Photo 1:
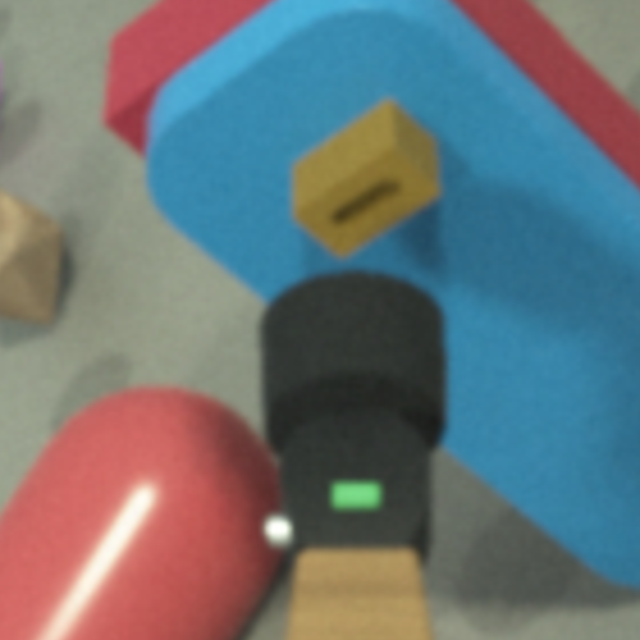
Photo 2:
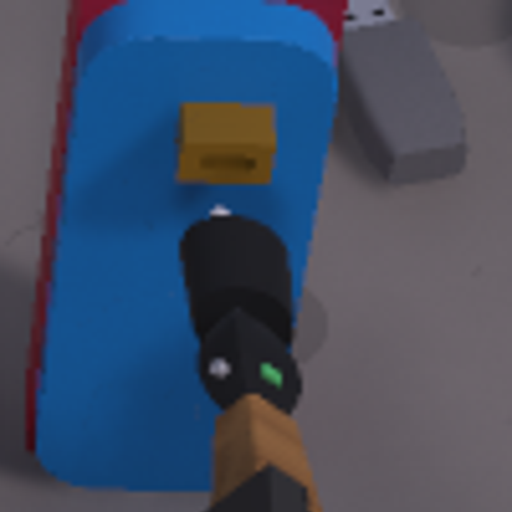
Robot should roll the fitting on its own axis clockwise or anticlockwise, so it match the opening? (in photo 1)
anticlockwise

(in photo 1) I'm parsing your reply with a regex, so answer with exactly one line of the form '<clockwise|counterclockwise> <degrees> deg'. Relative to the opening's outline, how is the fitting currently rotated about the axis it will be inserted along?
clockwise 39.8 deg

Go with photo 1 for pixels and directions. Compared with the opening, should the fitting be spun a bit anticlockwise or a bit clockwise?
anticlockwise

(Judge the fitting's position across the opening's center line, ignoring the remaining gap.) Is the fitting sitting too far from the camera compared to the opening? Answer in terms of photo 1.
No

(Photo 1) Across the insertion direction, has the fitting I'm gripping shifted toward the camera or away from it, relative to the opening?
It has shifted toward the camera.

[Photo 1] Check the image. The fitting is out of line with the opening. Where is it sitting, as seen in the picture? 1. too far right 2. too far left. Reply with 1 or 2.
2

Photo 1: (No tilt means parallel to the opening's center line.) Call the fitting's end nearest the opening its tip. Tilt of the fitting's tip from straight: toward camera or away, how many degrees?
Away, 4.5°

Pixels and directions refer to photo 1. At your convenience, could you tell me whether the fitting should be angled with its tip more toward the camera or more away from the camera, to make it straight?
Toward

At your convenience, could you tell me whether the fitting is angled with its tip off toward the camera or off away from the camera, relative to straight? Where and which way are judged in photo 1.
Away
